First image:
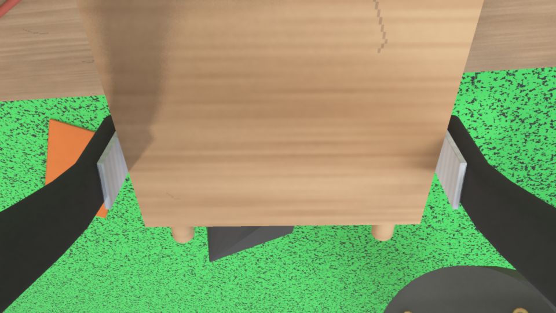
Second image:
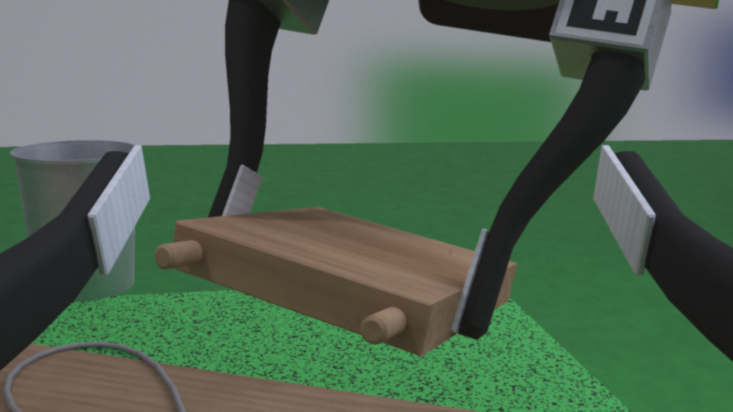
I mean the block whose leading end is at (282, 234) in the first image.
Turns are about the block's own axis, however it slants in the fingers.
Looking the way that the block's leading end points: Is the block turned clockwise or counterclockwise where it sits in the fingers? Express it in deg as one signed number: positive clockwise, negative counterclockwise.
0
